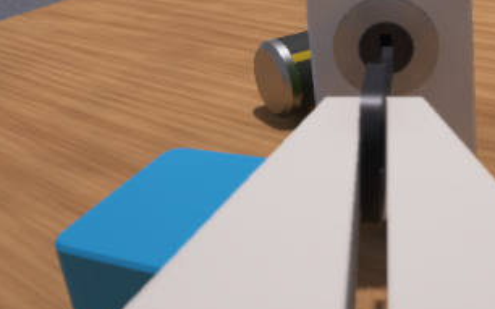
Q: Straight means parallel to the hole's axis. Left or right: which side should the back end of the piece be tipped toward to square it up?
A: Right

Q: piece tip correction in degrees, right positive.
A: -3.2

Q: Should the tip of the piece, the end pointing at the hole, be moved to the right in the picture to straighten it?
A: No

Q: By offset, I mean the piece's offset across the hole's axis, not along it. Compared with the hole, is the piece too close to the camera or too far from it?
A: Too close

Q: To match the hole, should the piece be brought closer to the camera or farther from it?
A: Farther

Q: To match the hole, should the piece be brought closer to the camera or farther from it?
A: Farther
